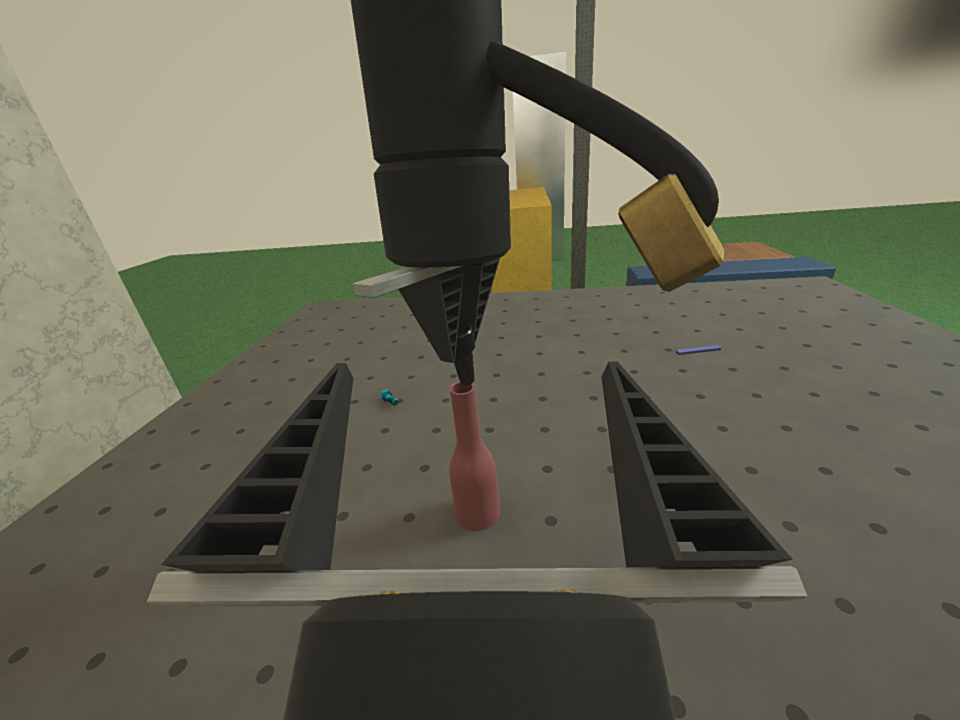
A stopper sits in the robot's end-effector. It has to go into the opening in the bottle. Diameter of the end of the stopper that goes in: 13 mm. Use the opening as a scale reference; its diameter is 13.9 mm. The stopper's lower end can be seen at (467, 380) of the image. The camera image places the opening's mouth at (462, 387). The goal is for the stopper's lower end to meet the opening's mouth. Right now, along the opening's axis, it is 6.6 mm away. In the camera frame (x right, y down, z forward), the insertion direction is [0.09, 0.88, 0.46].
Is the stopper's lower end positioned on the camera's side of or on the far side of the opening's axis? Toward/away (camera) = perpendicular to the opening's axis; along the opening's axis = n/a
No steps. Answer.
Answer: camera's side

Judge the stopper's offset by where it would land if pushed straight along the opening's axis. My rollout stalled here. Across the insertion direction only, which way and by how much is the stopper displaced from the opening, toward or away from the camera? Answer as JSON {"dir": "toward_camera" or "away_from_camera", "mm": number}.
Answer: {"dir": "toward_camera", "mm": 2.6}

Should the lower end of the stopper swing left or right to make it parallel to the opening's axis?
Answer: left

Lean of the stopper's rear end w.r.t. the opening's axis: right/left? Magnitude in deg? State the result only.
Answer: left, 4 degrees

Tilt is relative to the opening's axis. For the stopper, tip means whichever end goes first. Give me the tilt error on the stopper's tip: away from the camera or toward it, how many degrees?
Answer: Away from the camera, 8°

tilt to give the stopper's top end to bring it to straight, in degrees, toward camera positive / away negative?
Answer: -8°

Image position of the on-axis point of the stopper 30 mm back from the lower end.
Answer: (459, 342)

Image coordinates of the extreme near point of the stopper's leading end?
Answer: (467, 385)

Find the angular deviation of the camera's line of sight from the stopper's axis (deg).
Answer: 52 degrees

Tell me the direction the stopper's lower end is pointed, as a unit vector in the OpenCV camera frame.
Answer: [0.13, 0.80, 0.59]

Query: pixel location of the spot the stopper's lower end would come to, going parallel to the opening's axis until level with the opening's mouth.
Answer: (468, 388)

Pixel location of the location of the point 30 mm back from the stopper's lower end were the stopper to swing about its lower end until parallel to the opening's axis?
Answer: (462, 338)
